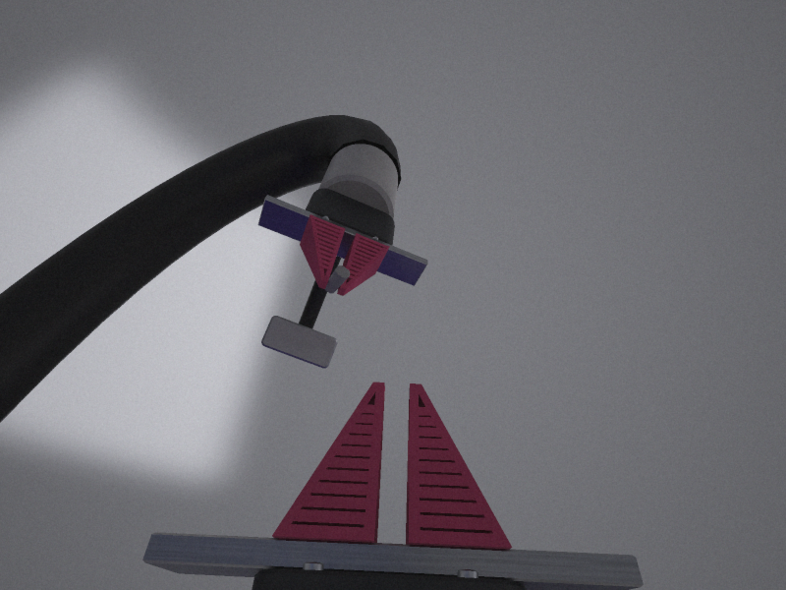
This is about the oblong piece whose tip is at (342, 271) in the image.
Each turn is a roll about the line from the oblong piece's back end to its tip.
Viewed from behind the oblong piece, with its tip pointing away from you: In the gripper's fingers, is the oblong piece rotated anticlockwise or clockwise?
Anticlockwise
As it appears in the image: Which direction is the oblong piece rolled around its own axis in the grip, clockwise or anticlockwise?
Clockwise
